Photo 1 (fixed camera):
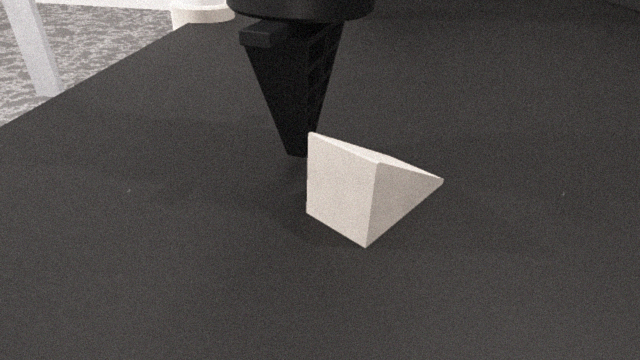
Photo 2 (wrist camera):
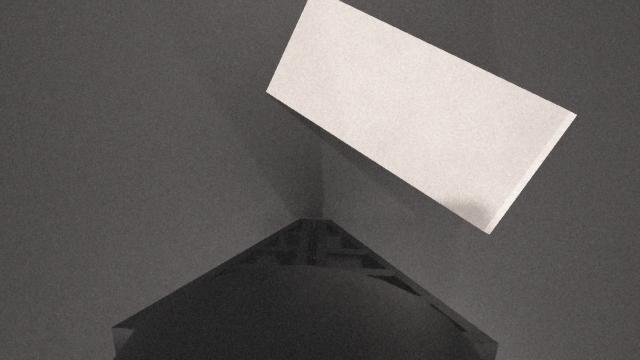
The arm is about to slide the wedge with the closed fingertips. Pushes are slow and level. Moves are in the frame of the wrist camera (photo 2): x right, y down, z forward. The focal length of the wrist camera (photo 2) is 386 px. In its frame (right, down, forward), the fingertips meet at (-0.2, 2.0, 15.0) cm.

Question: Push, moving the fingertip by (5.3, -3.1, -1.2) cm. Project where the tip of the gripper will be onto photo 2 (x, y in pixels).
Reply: (462, 150)

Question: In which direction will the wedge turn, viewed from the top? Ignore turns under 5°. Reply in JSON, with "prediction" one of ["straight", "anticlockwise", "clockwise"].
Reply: {"prediction": "anticlockwise"}
